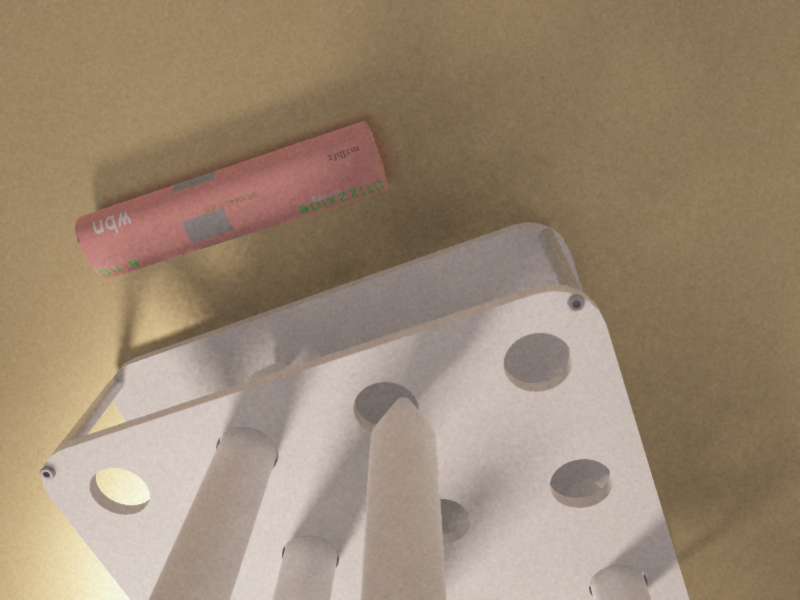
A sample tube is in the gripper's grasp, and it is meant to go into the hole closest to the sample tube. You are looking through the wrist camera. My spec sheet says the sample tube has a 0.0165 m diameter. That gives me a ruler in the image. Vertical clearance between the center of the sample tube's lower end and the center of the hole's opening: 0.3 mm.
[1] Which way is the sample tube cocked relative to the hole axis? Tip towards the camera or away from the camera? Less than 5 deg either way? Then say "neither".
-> neither

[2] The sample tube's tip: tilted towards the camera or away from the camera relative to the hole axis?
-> Towards

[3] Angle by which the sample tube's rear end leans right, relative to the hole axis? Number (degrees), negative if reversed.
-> 2.4

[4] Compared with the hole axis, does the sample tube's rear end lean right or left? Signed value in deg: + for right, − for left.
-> 2.4

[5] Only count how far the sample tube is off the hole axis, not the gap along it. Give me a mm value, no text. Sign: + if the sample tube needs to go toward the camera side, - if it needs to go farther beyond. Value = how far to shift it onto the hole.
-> -2.7

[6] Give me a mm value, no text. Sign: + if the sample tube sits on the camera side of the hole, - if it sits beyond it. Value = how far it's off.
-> 2.7

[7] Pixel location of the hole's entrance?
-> x=386, y=409

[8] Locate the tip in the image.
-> x=403, y=403

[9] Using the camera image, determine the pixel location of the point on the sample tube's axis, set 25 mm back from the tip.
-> x=403, y=467

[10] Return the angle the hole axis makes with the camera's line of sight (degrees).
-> 35.3

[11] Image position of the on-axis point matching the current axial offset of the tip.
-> x=386, y=410
